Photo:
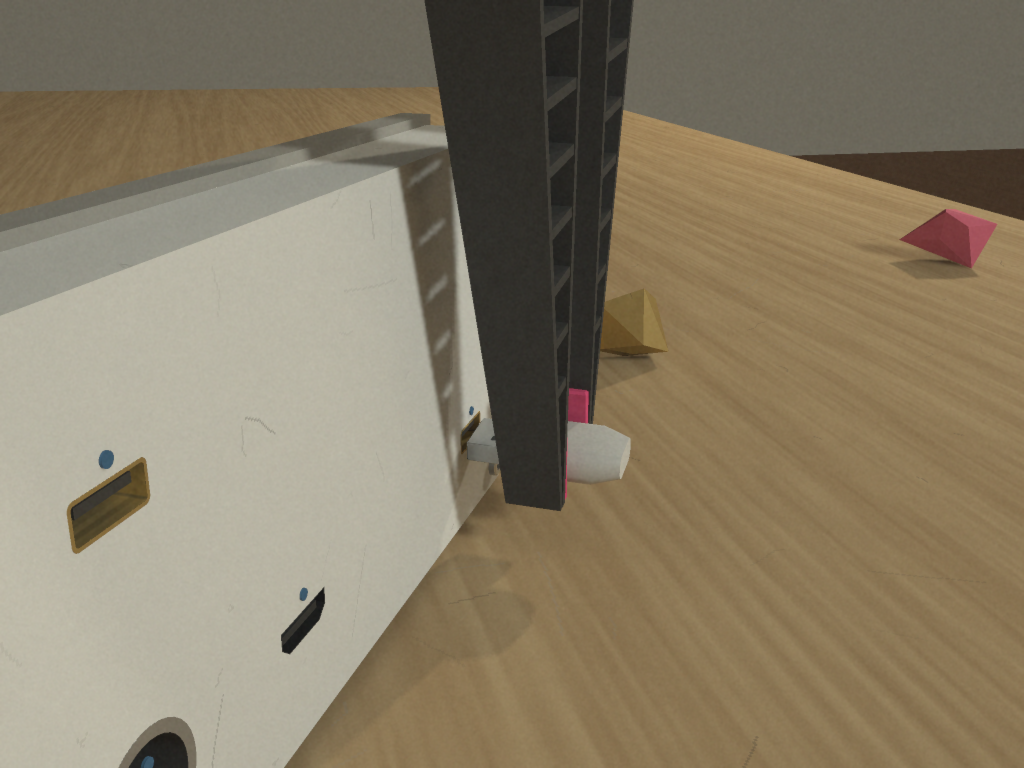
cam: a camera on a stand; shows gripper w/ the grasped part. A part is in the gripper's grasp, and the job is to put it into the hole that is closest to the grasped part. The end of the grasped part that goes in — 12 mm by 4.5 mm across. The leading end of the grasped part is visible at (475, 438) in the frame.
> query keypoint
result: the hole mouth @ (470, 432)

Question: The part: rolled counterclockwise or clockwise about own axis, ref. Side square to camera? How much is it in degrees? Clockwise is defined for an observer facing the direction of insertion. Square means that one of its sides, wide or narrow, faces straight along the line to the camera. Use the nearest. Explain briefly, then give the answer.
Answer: Across its leading end, its midline runs from (474, 429) to (475, 447)
Square to the camera, that would run from (476, 428) to (473, 448)
So it's rolled about 31° counterclockwise
Answer: counterclockwise, 31°
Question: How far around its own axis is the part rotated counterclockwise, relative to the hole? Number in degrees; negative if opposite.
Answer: 6
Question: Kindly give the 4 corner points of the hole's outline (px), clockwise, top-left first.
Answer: (479, 412), (479, 432), (461, 452), (461, 432)
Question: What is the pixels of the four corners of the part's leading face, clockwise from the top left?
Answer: (483, 417), (483, 434), (466, 460), (466, 442)
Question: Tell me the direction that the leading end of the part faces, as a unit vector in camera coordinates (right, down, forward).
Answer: [-0.96, -0.11, 0.27]
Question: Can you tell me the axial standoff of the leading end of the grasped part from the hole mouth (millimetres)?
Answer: 1.1 mm
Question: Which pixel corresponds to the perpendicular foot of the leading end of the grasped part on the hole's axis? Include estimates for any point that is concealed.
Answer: (475, 432)
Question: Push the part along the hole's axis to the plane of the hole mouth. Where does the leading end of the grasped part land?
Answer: (470, 437)
